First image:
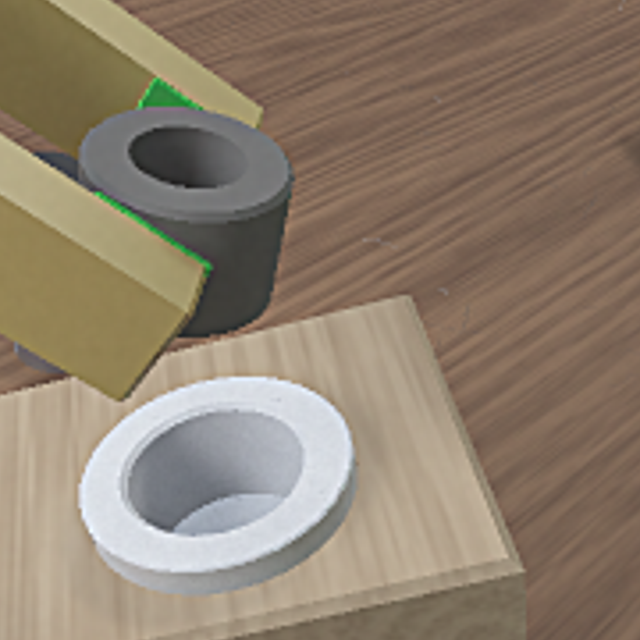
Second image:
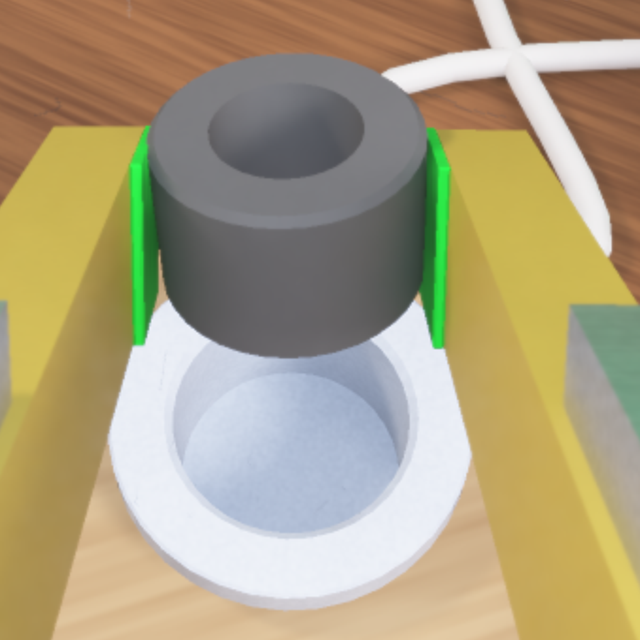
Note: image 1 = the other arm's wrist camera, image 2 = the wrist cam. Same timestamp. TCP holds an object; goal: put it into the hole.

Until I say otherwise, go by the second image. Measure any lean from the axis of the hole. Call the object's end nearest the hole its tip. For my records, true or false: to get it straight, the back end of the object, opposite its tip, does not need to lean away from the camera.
True
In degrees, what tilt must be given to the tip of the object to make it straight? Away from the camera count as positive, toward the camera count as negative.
+19.5°
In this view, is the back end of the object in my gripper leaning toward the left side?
Yes
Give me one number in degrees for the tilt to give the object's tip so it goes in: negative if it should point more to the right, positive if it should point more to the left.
+2.9°
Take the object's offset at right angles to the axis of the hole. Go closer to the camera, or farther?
Closer.
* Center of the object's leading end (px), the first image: (175, 276)
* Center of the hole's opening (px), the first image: (213, 465)
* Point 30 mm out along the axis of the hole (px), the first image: (164, 302)
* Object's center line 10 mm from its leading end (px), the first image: (182, 208)
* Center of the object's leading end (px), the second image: (293, 263)
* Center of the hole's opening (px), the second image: (291, 414)
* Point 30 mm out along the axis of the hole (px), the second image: (292, 303)
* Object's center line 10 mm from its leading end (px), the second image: (289, 186)
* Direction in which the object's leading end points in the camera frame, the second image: [0.03, 0.77, 0.64]
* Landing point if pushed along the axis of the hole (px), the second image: (291, 394)
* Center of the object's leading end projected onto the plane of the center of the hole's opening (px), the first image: (229, 464)
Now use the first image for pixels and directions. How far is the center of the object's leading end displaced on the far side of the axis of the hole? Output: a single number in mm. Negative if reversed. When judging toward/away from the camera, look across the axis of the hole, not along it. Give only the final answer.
-1.0
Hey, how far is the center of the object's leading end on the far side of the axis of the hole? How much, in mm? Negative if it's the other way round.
-1.0
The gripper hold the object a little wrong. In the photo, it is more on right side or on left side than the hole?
Right side
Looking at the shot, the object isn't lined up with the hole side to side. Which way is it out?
Right
